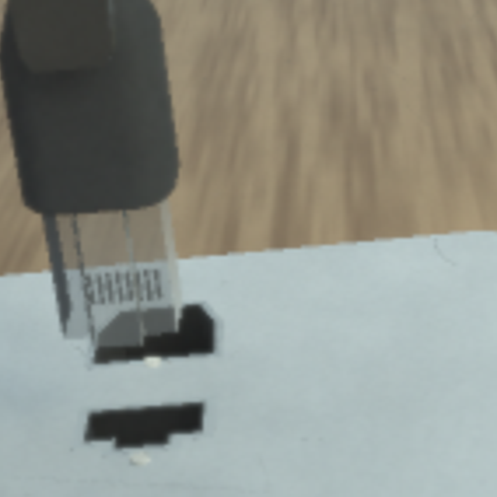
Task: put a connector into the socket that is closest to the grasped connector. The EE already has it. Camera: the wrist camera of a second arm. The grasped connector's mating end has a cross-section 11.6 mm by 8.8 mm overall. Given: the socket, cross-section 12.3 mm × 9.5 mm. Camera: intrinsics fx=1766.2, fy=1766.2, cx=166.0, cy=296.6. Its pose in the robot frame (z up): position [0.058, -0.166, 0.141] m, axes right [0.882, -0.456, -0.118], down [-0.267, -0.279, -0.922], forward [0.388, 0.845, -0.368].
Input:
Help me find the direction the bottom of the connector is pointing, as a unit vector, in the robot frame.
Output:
[0.05, 0.08, -1.00]
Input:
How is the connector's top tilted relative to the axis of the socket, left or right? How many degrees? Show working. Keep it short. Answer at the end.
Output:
Bottom at (123, 321)
20 mm back along its center line: (95, 140)
If it were straight, that would be at (97, 133)
The difference has a component of 3.1 px left
At about 10.31 px/mm, that's 3.1 / 10.31 = 0.3 mm
Its top leans asin(0.3 / 20) = 1° that way, so its bottom points right
Answer: 1 degree left
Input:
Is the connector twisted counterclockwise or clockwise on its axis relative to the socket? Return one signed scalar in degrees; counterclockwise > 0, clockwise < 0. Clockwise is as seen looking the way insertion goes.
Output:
-3
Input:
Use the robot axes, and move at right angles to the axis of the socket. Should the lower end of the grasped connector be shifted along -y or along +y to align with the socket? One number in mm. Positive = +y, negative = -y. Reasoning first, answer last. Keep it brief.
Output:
Move right ≈ 0.7 mm, along [0.92, -0.39, 0.00]
Move to the far side ≈ -0.5 mm, along [0.39, 0.92, 0.00]
y: 0.7 × -0.39 + -0.5 × 0.92 = -0.7 mm
Answer: -0.7
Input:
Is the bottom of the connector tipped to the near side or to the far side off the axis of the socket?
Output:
Far side
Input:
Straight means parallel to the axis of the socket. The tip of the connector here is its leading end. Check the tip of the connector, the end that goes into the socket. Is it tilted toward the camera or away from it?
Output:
Away from it
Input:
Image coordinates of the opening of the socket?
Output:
(144, 422)
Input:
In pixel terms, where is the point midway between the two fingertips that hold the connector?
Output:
(82, 47)
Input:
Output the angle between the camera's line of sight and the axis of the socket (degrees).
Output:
65
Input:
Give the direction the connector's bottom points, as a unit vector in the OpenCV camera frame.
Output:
[0.13, 0.88, 0.46]
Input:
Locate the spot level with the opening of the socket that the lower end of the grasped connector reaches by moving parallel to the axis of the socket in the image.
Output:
(137, 421)
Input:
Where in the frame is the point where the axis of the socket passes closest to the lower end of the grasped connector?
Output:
(131, 322)
